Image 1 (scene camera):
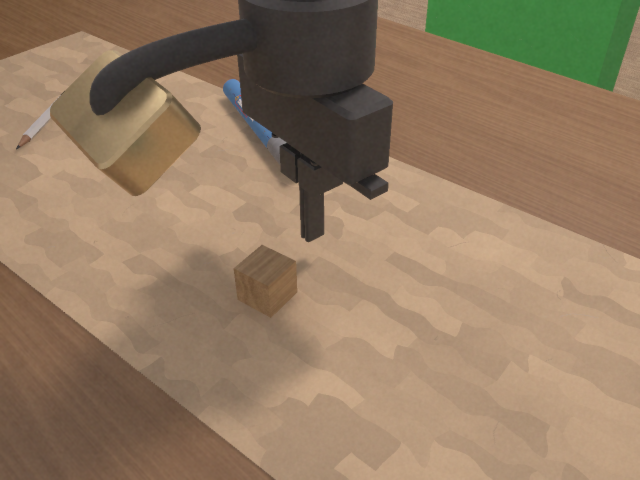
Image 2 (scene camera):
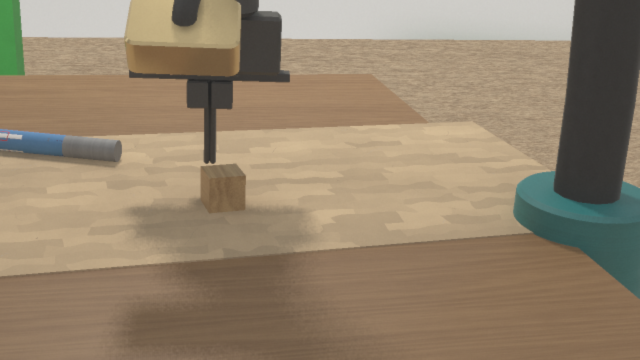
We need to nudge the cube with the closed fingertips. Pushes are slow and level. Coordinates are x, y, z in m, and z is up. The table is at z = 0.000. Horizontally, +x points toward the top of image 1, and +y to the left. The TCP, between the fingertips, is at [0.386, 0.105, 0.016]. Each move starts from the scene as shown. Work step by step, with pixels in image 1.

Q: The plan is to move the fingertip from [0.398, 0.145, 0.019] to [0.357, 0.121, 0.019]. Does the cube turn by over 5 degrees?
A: Center of mass: [266, 280]
Path: [246, 220] to [283, 266]
Looking along the push, its line passes 0.010 m left of the center of mass.
Pushing on the left turns it clockwise.
Answer: Yes

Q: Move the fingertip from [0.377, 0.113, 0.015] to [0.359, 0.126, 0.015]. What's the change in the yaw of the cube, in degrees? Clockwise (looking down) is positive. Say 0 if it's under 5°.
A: Center of mass: [266, 280]
Path: [298, 247] to [274, 268]
The line of the push goes through the center of mass.
That leaves almost no lever to turn it.
Answer: 0

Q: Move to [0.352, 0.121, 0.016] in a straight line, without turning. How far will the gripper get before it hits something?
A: Path of the gripper's tip: [312, 236] to [282, 276]
Height above the table: 0.016 m to 0.016 m
After 0.023 m, a finger hits the cube at [287, 257].
Answer: About 0.023 m
